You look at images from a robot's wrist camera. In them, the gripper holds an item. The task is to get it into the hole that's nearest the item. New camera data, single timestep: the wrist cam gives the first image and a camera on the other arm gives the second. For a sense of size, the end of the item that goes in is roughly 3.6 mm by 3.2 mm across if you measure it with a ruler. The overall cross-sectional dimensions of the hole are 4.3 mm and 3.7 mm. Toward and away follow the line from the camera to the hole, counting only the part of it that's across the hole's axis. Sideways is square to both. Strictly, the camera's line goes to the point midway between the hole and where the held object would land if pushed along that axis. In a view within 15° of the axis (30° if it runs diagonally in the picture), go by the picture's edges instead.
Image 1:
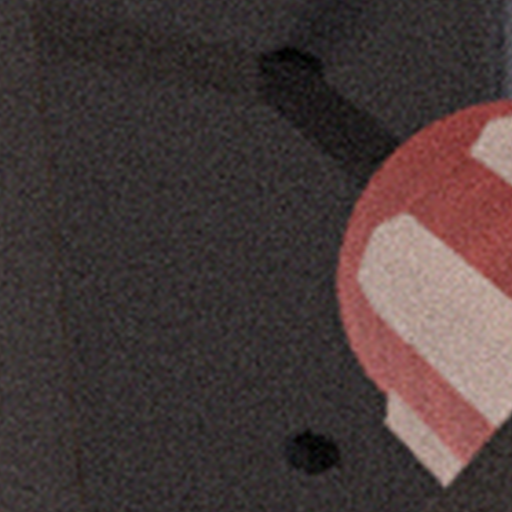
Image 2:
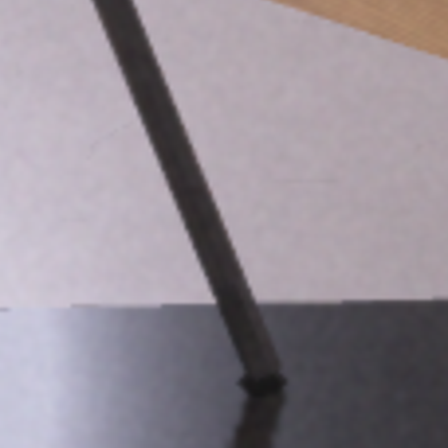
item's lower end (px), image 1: (286, 85)
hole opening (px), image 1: (289, 74)
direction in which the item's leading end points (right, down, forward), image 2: [0.38, 0.90, 0.19]
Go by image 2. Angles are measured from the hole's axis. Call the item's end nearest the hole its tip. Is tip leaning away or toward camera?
toward
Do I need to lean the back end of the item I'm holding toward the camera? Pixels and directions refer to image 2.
Yes.
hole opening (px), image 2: (262, 382)
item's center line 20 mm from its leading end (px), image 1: (364, 149)
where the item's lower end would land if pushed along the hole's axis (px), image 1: (289, 77)
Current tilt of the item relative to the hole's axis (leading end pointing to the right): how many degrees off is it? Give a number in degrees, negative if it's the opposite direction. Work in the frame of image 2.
21
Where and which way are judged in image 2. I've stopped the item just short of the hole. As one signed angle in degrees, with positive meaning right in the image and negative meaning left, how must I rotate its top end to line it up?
21°
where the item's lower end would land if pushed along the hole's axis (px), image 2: (265, 382)
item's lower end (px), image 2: (265, 374)
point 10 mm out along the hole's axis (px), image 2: (261, 301)
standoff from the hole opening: 1.0 mm
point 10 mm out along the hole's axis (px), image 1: (261, 159)
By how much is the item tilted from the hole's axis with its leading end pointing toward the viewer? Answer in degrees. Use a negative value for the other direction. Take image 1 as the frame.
-28
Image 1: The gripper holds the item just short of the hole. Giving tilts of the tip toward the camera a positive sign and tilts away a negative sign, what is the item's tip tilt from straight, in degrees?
-28°
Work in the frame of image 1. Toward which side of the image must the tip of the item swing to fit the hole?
Right
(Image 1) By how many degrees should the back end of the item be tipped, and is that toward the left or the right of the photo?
16°, toward the left.
